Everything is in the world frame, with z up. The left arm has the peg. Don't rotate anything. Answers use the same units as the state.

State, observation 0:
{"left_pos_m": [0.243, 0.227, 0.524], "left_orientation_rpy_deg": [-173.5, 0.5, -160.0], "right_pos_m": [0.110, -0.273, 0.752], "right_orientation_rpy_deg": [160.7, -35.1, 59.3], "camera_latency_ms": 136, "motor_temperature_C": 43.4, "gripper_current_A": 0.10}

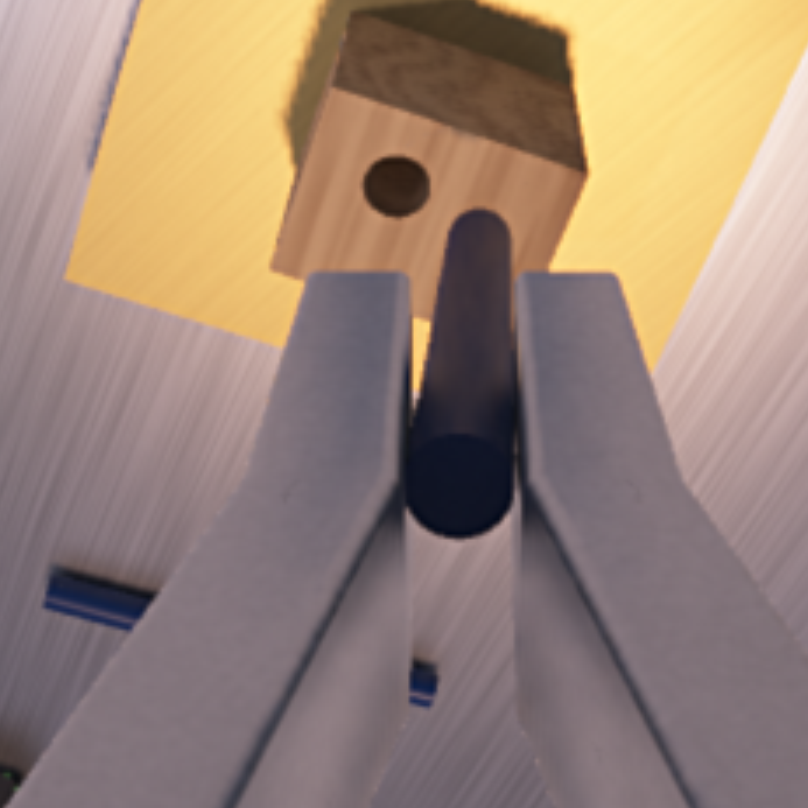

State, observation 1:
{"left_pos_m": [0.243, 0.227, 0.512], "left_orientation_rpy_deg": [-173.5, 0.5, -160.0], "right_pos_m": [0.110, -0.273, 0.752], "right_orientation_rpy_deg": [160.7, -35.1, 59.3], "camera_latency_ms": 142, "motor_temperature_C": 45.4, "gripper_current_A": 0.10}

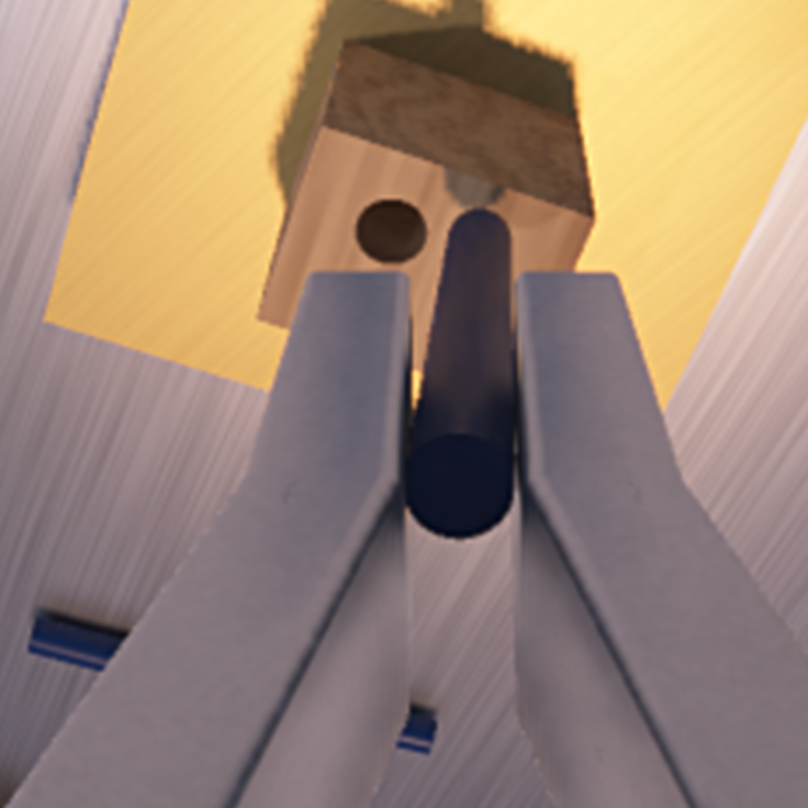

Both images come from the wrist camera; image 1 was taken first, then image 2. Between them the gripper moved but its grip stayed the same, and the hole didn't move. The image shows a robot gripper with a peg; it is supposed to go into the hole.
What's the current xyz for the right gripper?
[0.110, -0.273, 0.752]

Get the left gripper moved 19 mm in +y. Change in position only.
[0.000, 0.019, 0.000]
